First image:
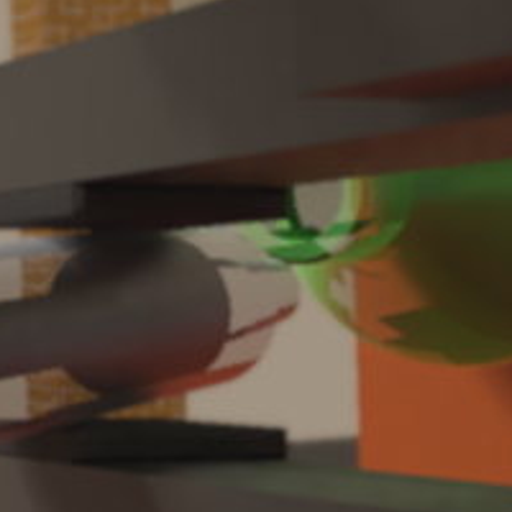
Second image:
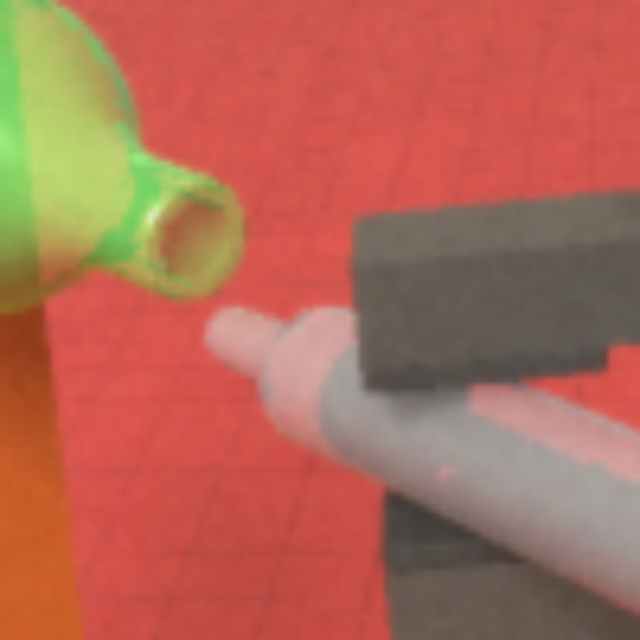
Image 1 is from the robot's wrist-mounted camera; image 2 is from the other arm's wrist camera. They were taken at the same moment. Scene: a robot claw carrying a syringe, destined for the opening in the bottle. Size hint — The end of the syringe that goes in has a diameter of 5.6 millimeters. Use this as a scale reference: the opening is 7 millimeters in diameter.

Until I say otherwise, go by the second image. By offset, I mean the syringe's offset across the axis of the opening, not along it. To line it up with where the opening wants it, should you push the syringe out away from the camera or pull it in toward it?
Pull in
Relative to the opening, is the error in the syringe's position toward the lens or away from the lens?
Away from the lens
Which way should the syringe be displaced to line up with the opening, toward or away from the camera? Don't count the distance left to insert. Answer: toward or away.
toward
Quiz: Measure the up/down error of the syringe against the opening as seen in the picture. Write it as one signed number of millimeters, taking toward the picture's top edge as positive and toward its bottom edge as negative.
-5.8 mm
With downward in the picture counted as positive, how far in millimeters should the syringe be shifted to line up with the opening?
-5.8 mm
